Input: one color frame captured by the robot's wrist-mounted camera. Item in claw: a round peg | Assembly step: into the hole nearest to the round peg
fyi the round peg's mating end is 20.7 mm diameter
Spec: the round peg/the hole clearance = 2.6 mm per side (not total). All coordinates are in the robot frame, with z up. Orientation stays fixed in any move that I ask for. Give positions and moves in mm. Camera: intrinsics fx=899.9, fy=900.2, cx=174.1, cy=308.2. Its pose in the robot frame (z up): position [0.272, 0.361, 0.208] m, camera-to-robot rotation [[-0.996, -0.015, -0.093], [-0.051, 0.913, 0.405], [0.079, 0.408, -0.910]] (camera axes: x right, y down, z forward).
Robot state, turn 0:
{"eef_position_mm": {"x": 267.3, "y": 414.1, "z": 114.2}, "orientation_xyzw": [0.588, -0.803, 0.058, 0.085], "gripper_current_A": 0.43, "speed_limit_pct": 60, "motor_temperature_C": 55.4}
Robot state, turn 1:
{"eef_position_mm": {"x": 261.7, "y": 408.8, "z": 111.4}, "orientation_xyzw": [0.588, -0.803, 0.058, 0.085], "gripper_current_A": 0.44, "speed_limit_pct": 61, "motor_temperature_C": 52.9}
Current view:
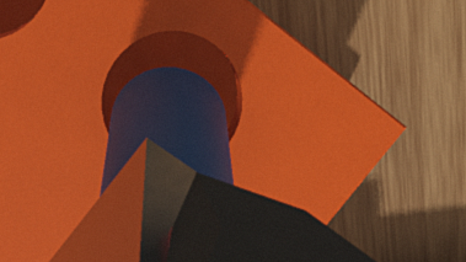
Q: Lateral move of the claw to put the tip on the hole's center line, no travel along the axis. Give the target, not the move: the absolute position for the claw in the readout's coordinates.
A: {"x": 261.0, "y": 406.4, "z": 111.4}

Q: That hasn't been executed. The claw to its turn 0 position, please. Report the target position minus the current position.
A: {"x": 5.6, "y": 5.3, "z": 2.8}
